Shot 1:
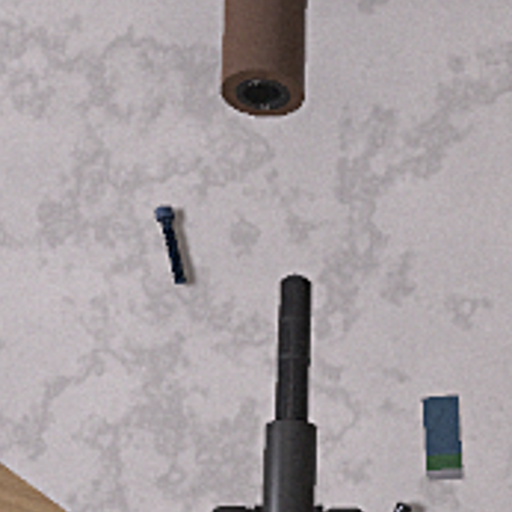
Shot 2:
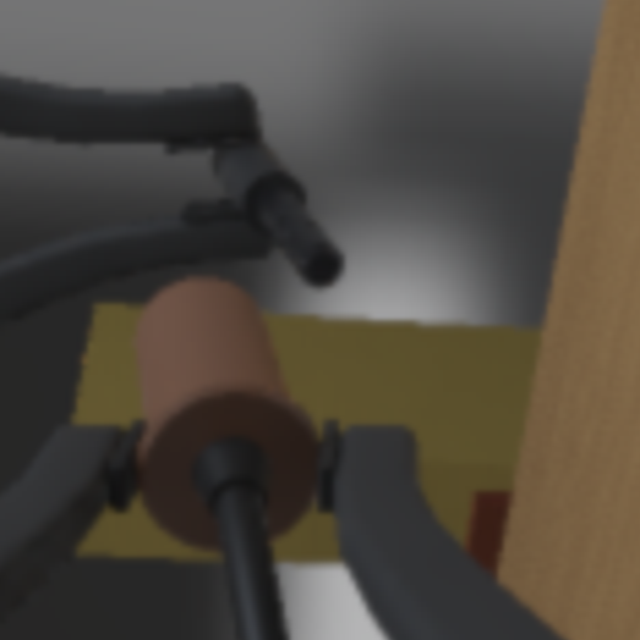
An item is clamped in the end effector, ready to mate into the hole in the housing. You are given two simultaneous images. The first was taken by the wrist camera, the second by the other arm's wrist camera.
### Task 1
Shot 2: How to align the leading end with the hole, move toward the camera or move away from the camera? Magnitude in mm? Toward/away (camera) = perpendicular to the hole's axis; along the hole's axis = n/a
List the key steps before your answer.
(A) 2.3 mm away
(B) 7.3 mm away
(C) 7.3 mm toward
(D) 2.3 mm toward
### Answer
Shot 2: leading end at (323, 268), hole at (202, 341)
Shot 1: leading end at (296, 279), hole at (262, 94)
Let g be the gap along the axis, d the offset away from shot 2's camera, and s the offset to the right in shot 2
s ≈ 16.8 mm
In shot 2 it looks 5.8 mm out along the axis: 0.38 g - 0.92 d + 0.11 s = 5.8
In shot 1 it looks 32.6 mm out along the axis: 0.85 g - 0.01 d + 0.52 s = 32.6
Solving: g = 28.2 mm, d = 7.3 mm
Answer: C

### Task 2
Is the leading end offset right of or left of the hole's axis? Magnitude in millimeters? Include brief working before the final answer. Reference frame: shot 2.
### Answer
Leading end at (323, 268), hole at (202, 341)
Gap along the axis ≈ 28.0 mm
Pushed straight in, it lands at (360, 350)
Its miss has a component of 147.2 px right
Scale that way ≈ 8.74 px/mm
Offset = 147.2 / 8.74 = 16.8 mm
Answer: 16.8 mm right
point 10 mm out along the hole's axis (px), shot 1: (261, 146)
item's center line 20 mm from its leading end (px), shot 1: (293, 376)
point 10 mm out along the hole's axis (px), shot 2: (194, 309)
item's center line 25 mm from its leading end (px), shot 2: (282, 213)
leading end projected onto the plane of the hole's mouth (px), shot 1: (299, 145)

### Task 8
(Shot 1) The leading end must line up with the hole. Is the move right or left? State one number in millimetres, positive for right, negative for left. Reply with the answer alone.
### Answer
-7.3

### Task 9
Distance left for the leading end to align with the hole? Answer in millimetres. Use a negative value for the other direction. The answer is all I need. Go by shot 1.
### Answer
7.3
